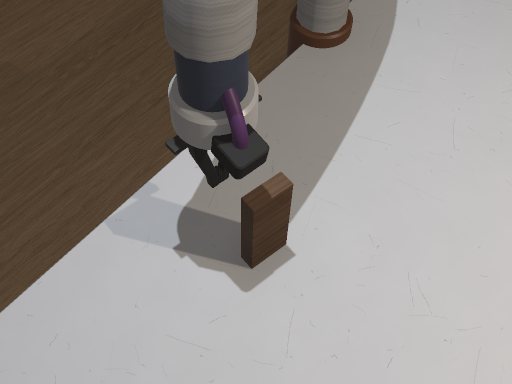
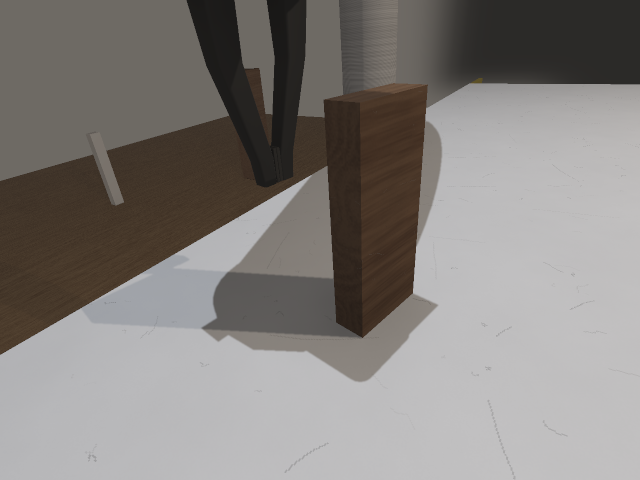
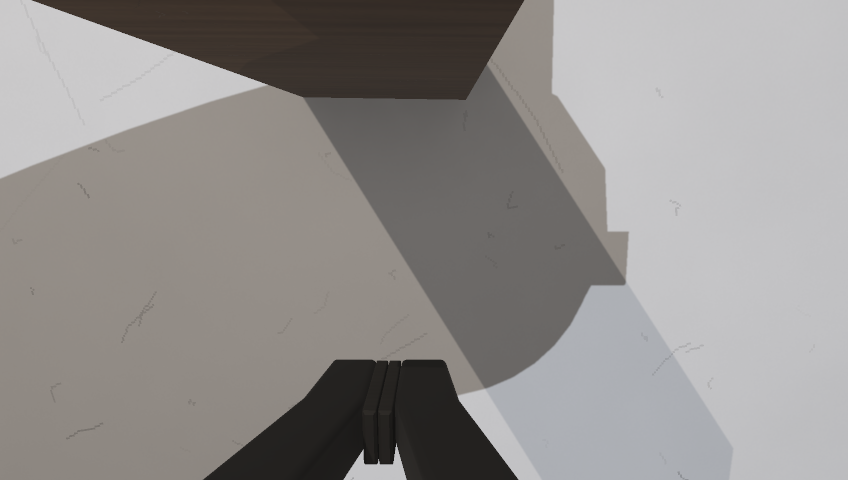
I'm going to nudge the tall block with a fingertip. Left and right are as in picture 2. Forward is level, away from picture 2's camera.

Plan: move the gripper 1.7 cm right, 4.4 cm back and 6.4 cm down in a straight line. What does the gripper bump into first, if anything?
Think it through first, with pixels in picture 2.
Path of the gripper's tip: [275, 180] to [309, 309]
Height above the table: 6.7 cm to 0.3 cm
After 5.9 cm, the body of the gripper hits the tall block at [359, 104].
Answer: The tall block
